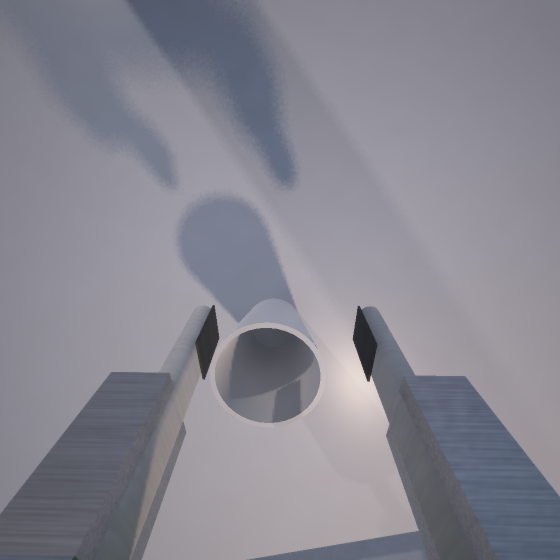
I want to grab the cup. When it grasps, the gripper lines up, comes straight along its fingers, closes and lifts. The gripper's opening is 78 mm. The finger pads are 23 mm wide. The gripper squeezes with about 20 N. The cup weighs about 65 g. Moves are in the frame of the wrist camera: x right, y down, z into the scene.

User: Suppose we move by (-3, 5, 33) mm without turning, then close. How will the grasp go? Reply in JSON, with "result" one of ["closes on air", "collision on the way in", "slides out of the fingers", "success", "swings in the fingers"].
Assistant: {"result": "collision on the way in"}

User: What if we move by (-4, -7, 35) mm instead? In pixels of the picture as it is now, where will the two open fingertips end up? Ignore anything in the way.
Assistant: (224, 303) and (335, 304)

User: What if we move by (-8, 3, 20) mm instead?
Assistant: (212, 321) and (333, 322)
